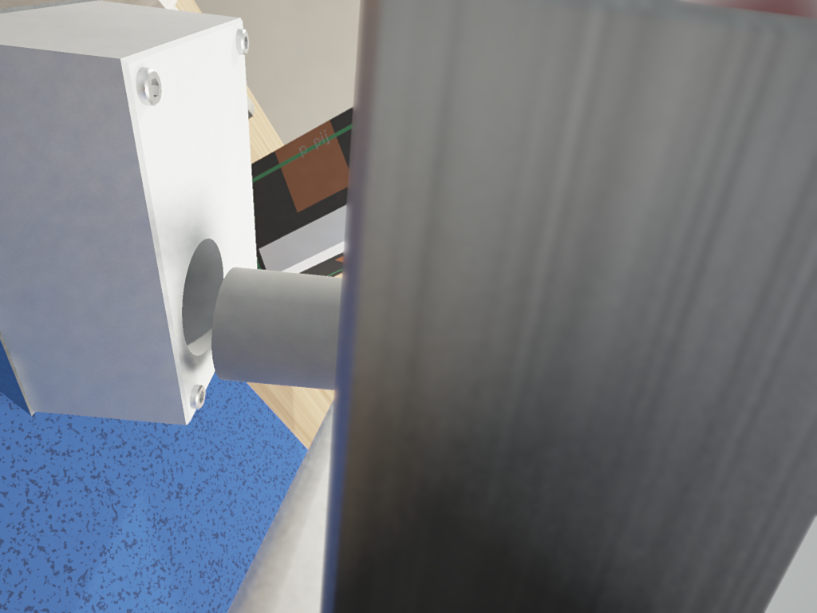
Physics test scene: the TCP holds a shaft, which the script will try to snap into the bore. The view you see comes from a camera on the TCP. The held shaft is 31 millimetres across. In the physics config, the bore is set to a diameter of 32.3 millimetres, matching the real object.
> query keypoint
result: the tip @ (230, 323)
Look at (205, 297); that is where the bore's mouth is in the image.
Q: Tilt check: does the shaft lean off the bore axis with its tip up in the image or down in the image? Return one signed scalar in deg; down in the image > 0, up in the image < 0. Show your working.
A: Tip at (230, 323)
20 mm back along its center line: (303, 330)
If it were straight, that would be at (303, 330)
The difference has a component of 0.0 px up in the image
At about 3.63 px/mm, that's 0.0 / 3.63 = 0.0 mm
Its tail end leans asin(0.0 / 20) = 0° that way
=> 0
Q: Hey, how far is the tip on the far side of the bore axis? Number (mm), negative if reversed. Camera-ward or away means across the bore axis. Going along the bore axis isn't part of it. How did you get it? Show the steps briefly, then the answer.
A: Tip at (230, 323), bore at (205, 297)
Gap along the axis ≈ 7.9 mm
Pushed straight in, it lands at (201, 320)
Its miss has a component of 1.0 px toward the camera
Scale that way ≈ 1.24 px/mm
Offset = 1.0 / 1.24 = 0.8 mm
=> -0.8
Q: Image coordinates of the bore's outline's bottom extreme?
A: (198, 355)
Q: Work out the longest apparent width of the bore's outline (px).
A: 117 px
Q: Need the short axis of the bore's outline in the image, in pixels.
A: 40 px
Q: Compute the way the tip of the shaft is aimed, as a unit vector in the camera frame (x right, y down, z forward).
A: [-0.99, -0.10, -0.04]
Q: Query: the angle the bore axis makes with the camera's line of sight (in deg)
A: 71°
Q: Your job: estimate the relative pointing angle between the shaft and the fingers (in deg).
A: 90°
